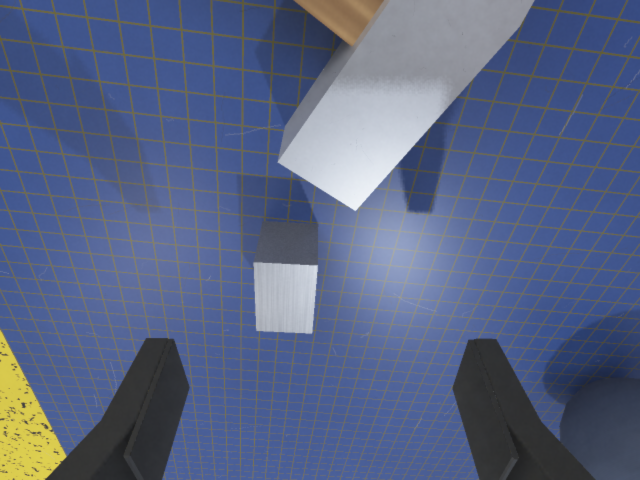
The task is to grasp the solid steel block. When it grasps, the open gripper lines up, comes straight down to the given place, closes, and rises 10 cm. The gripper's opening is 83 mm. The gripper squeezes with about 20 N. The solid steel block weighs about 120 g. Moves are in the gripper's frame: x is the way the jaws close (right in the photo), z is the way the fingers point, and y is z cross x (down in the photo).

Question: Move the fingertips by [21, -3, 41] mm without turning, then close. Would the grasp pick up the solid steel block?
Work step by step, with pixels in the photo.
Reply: Open fingertips: [267, 268] and [487, 268]
Their height above the table: 6 mm
Way in: a finger hits the solid steel block at [261, 323].
Answer: No
